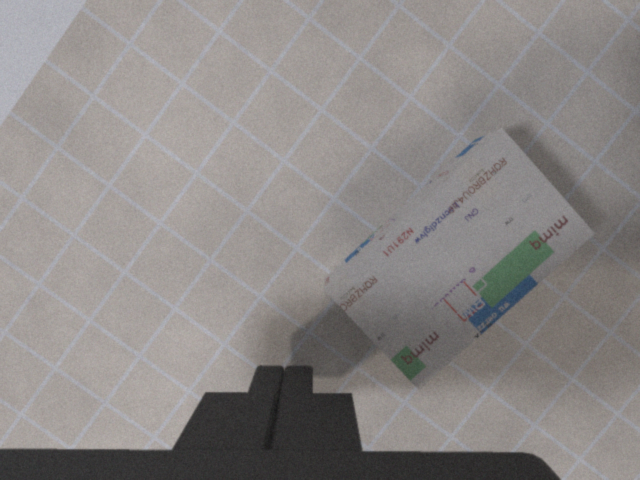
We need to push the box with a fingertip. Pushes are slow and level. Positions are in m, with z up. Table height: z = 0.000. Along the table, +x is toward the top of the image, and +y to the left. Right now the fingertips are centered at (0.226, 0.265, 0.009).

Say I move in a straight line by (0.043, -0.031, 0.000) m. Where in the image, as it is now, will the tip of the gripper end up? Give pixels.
(377, 260)

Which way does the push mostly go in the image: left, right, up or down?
up

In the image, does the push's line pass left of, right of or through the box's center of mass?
Left of it

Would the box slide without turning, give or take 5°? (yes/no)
no
